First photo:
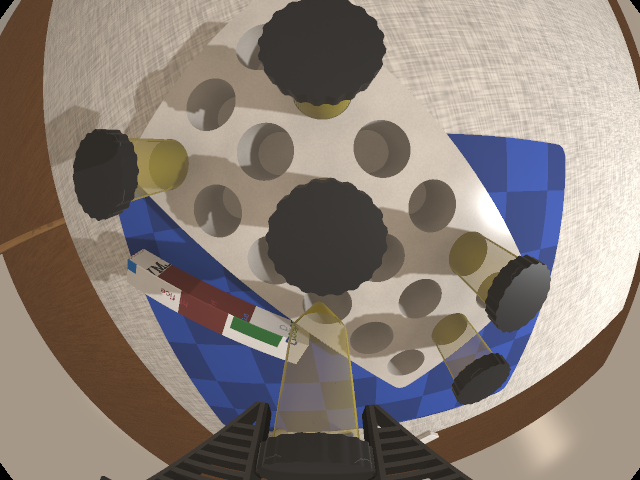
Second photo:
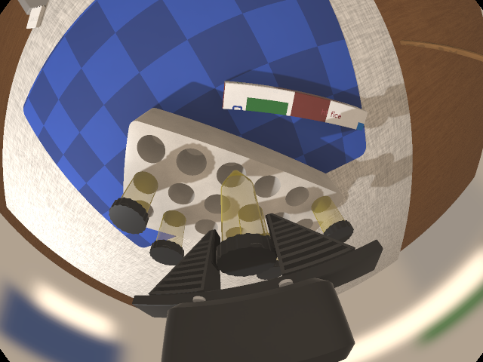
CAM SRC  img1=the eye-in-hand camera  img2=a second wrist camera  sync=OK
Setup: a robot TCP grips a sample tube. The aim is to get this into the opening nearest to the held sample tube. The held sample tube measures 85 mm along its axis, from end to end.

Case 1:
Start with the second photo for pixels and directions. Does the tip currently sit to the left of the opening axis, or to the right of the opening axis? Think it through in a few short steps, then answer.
Tip at (235, 173), opening at (231, 175)
Gap along the axis ≈ 0.1 mm
Pushed straight in, it lands at (235, 172)
Its miss has a component of 4.4 px right
Scale that way ≈ 1.17 px/mm
Offset = 4.4 / 1.17 = 3.8 mm
Final answer: right
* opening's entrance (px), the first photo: (327, 305)
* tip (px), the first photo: (319, 306)
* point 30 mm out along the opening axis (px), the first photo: (328, 345)
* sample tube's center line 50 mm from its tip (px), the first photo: (317, 384)
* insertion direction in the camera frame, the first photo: [0.00, -0.33, 0.95]
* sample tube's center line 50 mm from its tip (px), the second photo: (240, 215)
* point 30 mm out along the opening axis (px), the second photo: (233, 198)
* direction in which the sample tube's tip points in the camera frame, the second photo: [-0.10, -0.57, 0.81]
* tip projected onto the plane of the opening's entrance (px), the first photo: (319, 306)
